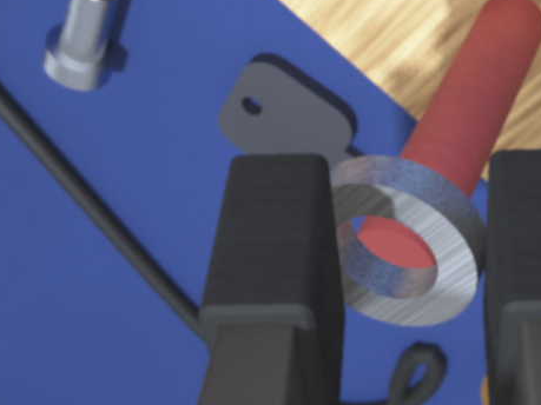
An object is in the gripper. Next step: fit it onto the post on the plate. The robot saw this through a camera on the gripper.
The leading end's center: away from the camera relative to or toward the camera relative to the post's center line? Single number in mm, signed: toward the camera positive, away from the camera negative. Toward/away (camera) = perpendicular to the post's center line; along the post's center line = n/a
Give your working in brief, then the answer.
Leading end at [401, 228], post at [391, 263]
Gap along the axis ≈ 6.2 mm
Pushed straight on, it lands at [420, 189]
Its miss has a component of 79.4 px toward the camera
Scale that way ≈ 6.44 px/mm
Offset = 79.4 / 6.44 = 12.3 mm
Answer: 12.3
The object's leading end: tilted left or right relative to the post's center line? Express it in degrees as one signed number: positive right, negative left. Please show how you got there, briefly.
Leading end at [401, 228]
10 mm back along its center line: [365, 298]
If it were straight, that would be at [364, 298]
The difference has a component of 0.0 px left
At about 10.91 px/mm, that's 0.0 / 10.91 = 0.0 mm
Its rear end leans asin(0.0 / 10) = 0° that way
Answer: 0
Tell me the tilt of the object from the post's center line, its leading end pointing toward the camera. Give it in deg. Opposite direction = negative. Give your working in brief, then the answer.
Leading end at [401, 228]
10 mm back along its center line: [365, 298]
If it were straight, that would be at [364, 298]
The difference has a component of 0.3 px toward the camera
At about 6.85 px/mm, that's 0.3 / 6.85 = 0.0 mm
Its rear end leans asin(0.0 / 10) = 0° that way
Answer: 0
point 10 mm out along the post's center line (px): [359, 327]
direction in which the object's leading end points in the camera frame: [0.33, -0.67, 0.66]
